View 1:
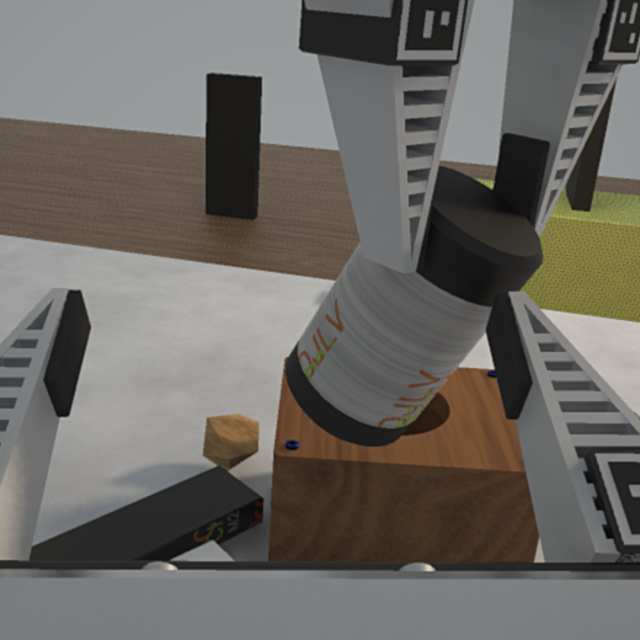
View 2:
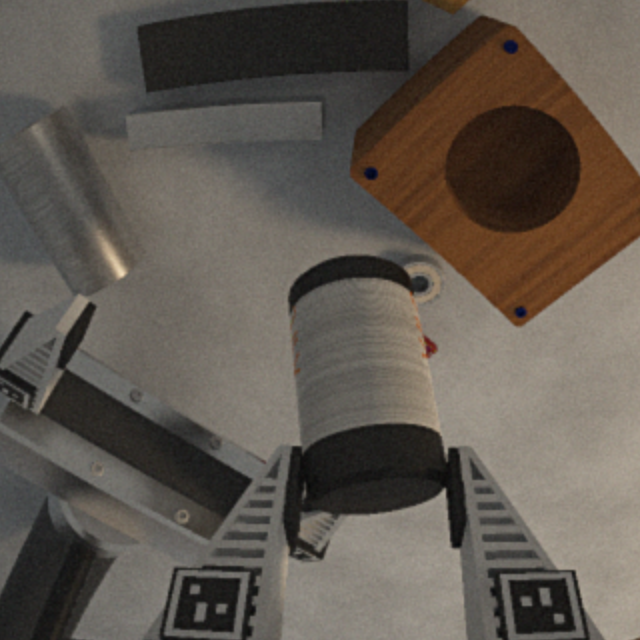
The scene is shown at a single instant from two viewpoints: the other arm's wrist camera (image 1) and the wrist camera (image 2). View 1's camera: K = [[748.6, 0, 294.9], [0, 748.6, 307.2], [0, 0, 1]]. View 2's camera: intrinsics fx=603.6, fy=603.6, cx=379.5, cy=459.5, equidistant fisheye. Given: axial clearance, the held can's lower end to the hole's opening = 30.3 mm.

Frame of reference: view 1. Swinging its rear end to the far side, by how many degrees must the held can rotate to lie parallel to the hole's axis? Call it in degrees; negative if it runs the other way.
12
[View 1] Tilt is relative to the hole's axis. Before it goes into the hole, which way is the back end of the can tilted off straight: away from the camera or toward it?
The back end is tilted 12° toward the camera.
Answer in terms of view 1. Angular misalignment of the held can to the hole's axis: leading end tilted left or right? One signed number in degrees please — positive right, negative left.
-25
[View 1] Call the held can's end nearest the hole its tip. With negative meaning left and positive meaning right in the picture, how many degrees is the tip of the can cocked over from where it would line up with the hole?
-25°
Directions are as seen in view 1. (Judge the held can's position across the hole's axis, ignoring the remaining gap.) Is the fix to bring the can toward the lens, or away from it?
Away from the lens, 56.0 mm.
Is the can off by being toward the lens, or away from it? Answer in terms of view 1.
Toward the lens, 56.0 mm.
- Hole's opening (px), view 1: x=385, y=402
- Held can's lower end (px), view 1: x=343, y=396
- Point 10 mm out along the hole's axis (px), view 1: x=388, y=376
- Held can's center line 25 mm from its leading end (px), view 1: x=391, y=329
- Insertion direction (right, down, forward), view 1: [-0.05, 0.93, 0.37]
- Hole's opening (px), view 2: x=514, y=171
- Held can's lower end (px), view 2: x=349, y=288
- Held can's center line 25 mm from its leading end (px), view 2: x=360, y=364
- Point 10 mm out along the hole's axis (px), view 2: x=520, y=181
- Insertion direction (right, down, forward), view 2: [0.00, -0.71, 0.70]
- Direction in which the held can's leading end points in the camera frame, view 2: [-0.14, -0.94, 0.32]
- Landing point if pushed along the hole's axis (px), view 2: x=353, y=244
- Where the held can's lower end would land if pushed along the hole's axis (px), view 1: x=335, y=493
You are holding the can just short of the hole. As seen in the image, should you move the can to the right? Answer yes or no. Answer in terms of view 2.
Yes
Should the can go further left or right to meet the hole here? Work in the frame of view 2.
right
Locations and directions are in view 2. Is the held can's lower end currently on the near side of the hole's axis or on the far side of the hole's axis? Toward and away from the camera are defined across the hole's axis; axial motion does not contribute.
Far side
